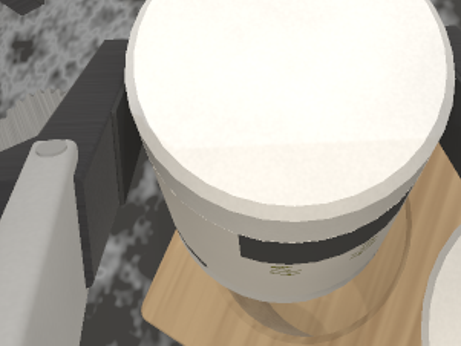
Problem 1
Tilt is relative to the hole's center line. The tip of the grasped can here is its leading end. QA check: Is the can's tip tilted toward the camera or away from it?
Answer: The tip is tilted 18.5° away from the camera.
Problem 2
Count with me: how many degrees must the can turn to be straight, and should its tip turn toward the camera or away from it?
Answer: 18.5 degrees, toward the camera.
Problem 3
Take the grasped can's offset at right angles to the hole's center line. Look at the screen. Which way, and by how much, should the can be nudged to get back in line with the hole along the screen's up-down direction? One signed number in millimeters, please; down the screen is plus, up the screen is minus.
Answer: +6.4 mm
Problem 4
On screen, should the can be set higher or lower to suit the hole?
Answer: lower
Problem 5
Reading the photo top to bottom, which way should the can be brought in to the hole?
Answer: Toward the bottom
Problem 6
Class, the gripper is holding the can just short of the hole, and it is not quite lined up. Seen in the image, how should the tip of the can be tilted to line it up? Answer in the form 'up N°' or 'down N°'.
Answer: up 16.1°
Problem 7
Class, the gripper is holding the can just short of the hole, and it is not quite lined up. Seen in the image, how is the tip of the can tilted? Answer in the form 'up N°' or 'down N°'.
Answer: down 16.1°
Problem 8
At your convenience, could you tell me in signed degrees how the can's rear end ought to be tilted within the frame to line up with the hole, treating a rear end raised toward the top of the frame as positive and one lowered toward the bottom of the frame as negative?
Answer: -16.1°
